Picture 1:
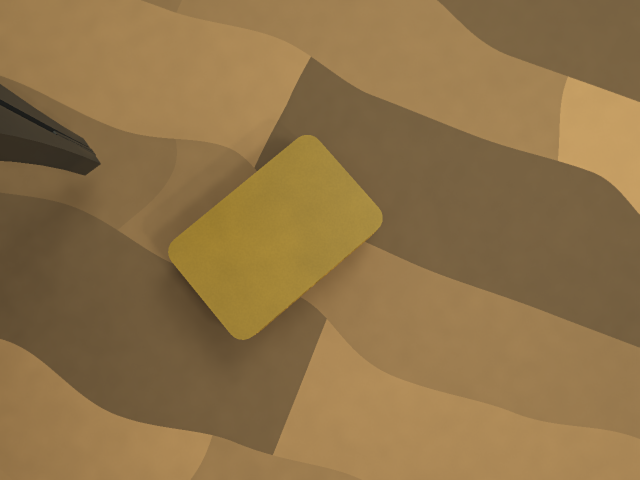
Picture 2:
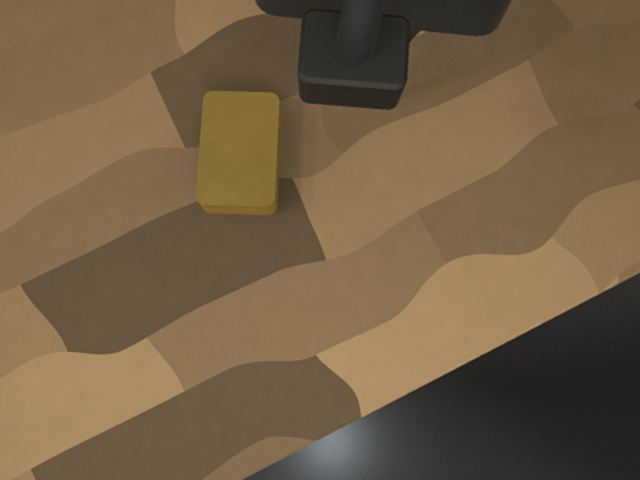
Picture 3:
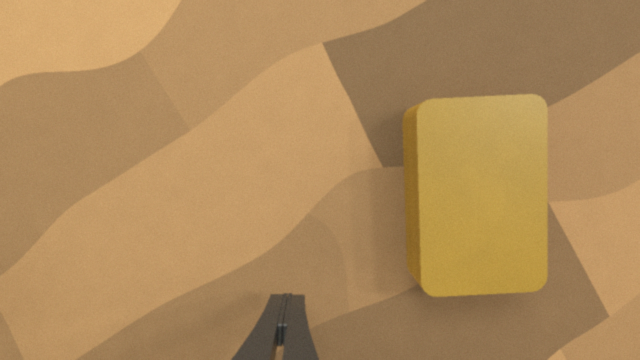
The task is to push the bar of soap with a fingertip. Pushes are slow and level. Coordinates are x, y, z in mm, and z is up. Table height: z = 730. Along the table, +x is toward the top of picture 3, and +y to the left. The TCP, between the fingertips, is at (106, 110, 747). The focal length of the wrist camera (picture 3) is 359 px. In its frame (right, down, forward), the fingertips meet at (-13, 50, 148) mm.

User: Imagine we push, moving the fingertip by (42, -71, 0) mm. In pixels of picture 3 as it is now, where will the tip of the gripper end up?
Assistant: (462, 201)

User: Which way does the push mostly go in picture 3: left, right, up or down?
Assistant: right

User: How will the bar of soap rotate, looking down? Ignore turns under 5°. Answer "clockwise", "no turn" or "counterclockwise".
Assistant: no turn

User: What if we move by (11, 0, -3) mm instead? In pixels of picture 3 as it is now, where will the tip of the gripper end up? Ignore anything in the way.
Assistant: (288, 274)

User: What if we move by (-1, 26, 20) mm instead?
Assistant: (208, 329)
